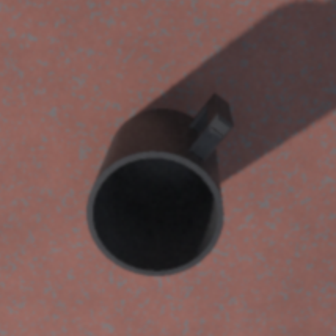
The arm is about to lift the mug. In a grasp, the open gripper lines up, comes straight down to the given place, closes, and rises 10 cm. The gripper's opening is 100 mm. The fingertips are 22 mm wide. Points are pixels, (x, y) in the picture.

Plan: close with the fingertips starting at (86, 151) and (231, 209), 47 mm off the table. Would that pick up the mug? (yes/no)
yes
